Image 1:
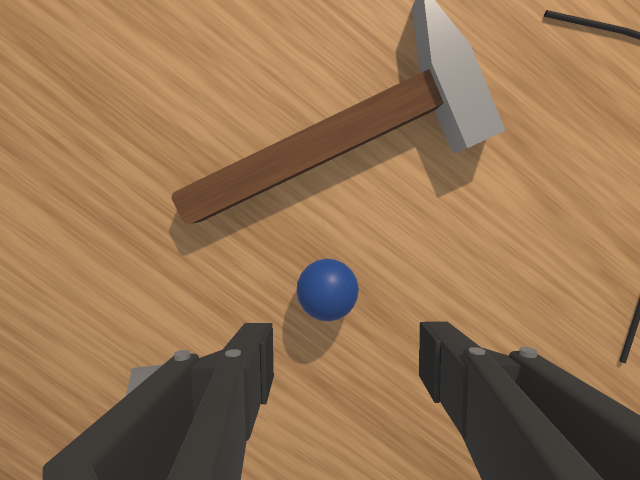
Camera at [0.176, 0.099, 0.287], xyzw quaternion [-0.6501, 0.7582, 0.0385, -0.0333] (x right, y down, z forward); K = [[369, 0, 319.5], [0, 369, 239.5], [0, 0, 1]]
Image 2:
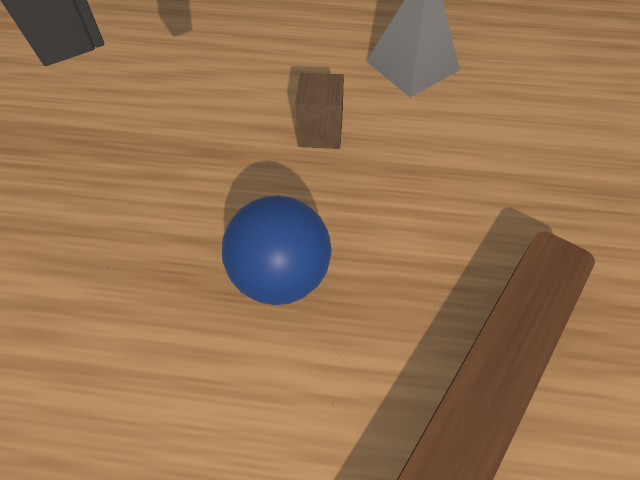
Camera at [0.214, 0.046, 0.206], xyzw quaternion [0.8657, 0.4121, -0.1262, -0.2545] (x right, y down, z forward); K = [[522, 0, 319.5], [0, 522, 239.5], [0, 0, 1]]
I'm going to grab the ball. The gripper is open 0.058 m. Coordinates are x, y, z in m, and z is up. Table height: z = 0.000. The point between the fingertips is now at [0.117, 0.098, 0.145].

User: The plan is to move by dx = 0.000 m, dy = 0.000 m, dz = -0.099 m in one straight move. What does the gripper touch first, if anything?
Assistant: Nothing

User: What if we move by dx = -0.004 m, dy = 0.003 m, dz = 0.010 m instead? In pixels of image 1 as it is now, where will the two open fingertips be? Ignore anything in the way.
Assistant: [263, 372] and [419, 370]
